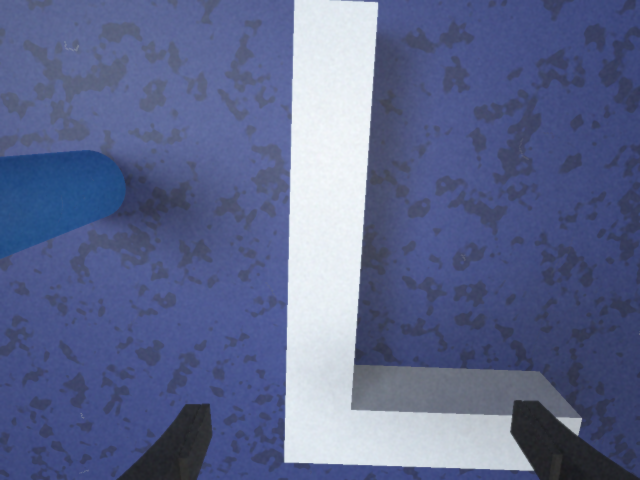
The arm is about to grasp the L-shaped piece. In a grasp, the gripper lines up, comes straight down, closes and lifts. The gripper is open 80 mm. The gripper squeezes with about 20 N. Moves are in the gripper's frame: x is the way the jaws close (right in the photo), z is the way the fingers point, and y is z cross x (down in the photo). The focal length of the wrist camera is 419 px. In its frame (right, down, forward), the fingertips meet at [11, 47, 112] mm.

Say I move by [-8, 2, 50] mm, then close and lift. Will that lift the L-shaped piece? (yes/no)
yes

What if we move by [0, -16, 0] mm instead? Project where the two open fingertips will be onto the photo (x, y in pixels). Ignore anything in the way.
[206, 364] and [517, 360]

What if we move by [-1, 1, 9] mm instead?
[215, 401] and [493, 398]

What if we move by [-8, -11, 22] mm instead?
[202, 343] and [459, 340]

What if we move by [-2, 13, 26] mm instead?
[227, 400] and [465, 398]

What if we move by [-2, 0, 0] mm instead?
[205, 418] and [504, 415]

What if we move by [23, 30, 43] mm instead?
[306, 412] and [514, 410]

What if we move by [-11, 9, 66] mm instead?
[225, 334] and [413, 332]

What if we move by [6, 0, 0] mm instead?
[233, 418] and [532, 415]
